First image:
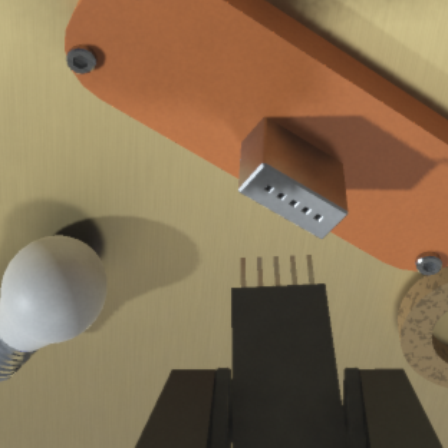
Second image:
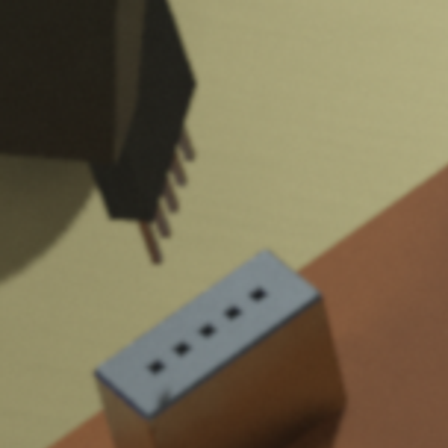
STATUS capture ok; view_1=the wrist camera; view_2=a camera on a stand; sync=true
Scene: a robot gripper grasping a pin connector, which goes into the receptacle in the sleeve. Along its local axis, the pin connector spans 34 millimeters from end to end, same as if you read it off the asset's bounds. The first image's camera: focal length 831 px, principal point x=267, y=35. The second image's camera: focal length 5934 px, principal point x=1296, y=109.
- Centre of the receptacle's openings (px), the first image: x=293, y=203
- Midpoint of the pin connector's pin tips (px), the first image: x=275, y=258
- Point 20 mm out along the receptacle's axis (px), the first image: x=295, y=295
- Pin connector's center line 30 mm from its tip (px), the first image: x=288, y=437
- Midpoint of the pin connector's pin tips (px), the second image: x=174, y=209
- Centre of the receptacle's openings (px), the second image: x=207, y=330
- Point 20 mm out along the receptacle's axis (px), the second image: x=162, y=162
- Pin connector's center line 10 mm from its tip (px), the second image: x=145, y=128
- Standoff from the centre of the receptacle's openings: 11 mm
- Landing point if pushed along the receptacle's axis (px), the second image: x=198, y=300
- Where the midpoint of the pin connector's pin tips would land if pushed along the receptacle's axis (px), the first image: x=276, y=210
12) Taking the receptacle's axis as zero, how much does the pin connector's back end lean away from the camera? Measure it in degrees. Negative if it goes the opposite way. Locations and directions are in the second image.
-2
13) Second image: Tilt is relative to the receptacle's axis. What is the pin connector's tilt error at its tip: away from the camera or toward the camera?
The tip is off by 2° away from the camera.
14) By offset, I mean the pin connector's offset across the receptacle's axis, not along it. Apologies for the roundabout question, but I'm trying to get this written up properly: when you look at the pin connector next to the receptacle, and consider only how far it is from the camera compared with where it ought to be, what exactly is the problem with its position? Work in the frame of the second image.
It's too far from the camera
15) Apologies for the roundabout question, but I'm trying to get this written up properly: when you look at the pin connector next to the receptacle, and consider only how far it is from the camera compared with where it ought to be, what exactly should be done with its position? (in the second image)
Move it closer to the camera
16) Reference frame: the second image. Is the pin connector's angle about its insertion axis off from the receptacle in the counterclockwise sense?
Yes.
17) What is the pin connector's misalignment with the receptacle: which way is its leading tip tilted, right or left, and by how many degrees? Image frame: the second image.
Right, 3 degrees
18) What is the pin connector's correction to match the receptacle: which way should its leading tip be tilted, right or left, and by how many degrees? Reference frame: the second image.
Left, 3 degrees
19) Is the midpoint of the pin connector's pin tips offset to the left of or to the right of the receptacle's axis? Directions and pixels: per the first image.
Left
